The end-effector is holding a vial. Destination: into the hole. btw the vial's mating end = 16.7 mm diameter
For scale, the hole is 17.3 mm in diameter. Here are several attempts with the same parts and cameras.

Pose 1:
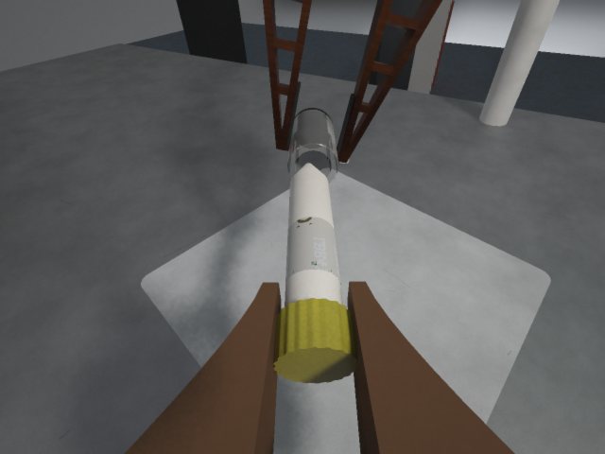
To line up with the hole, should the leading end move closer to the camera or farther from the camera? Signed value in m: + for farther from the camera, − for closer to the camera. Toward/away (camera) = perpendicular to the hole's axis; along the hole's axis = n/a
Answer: 0.0003
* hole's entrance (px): (313, 167)
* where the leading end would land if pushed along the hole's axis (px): (308, 166)
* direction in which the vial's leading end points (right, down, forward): [-0.02, -0.66, 0.75]
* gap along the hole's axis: 0.0002 m

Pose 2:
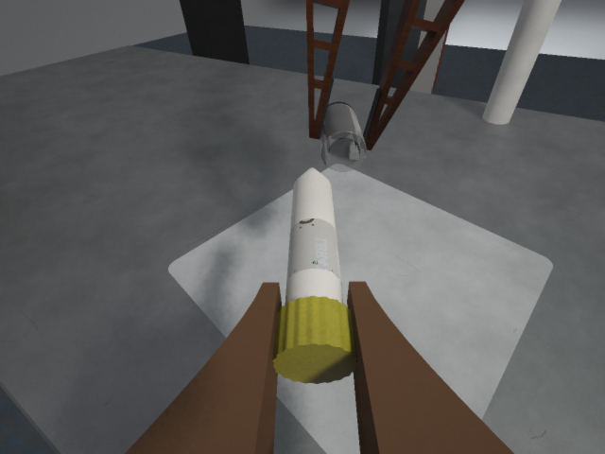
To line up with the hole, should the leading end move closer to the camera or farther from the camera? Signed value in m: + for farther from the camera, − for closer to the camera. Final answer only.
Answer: 0.0036
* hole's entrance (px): (343, 152)
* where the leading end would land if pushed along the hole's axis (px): (311, 150)
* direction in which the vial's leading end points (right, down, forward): [0.00, -0.63, 0.77]
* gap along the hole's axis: 0.0216 m

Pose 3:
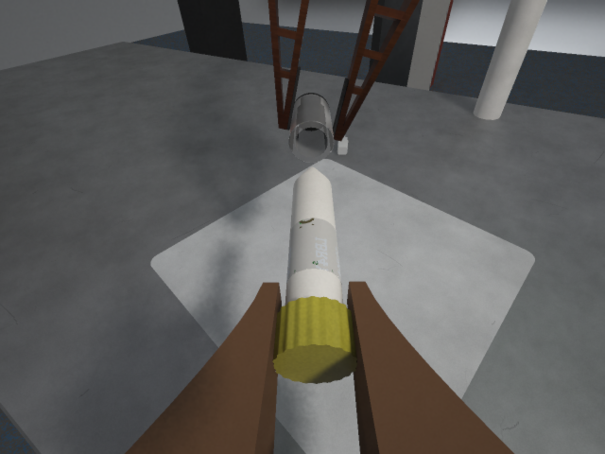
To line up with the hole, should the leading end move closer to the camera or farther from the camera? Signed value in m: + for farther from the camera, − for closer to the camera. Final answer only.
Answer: -0.0025
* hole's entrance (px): (311, 143)
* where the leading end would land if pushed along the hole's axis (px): (311, 147)
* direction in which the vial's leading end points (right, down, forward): [0.00, -0.64, 0.77]
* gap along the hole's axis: 0.0243 m
